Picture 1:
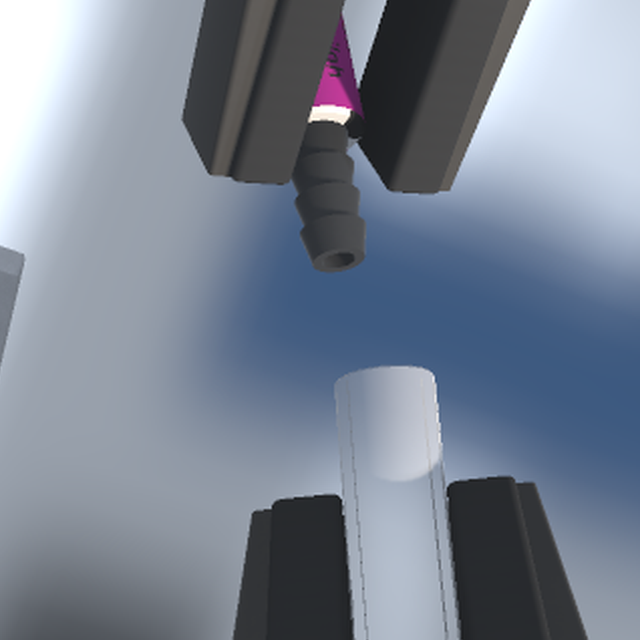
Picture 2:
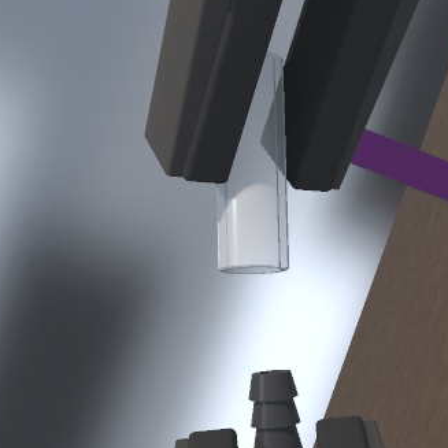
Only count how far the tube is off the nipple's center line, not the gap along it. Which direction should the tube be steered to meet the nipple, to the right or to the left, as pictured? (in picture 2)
It should be steered to the right.
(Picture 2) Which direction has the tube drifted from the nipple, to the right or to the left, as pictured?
It has drifted to the left.
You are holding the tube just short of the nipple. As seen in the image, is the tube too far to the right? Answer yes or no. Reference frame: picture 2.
No
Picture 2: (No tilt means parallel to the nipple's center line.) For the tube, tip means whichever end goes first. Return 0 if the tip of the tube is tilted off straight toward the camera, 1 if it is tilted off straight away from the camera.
0
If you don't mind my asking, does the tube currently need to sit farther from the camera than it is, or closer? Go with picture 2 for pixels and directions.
farther
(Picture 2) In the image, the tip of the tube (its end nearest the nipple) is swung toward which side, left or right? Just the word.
left
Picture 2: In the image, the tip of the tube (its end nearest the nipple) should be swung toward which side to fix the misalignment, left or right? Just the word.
right
